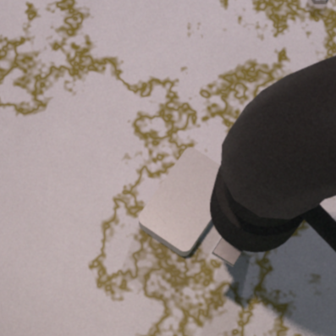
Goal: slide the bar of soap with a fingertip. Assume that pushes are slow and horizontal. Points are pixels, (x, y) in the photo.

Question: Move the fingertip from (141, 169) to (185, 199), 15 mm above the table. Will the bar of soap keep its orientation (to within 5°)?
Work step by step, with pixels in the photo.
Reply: In the photo, it goes mostly right.
The center of mass is at (187, 201).
The push's line passes through the center of mass.
Pushing right, through the center of mass, slides it with almost no turn.
Answer: Yes.
